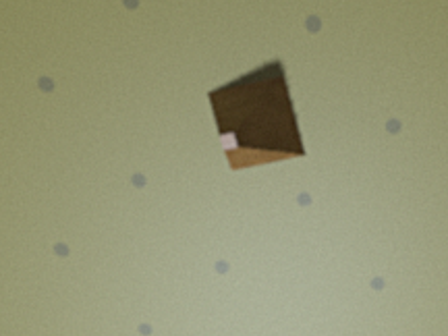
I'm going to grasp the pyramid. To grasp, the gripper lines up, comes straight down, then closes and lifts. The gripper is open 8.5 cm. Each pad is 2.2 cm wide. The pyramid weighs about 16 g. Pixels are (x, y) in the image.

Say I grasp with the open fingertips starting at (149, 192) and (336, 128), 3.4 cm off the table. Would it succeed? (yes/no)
yes
